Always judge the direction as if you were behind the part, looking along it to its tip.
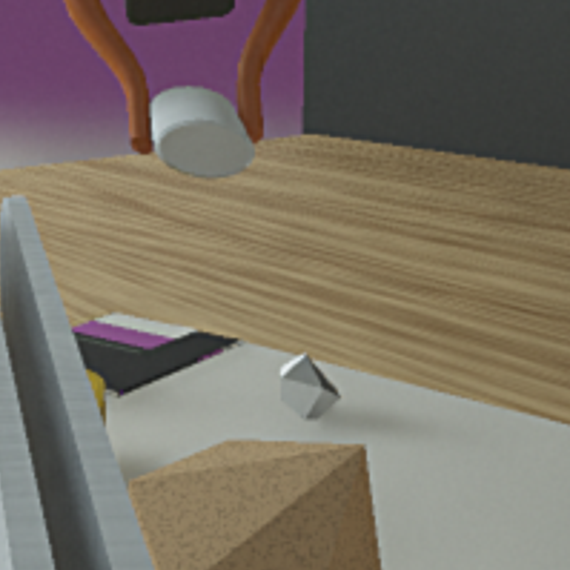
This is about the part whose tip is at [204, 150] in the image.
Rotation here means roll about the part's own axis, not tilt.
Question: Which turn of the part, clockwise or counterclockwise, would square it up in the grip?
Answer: clockwise
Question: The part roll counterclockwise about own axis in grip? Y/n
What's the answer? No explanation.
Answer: yes
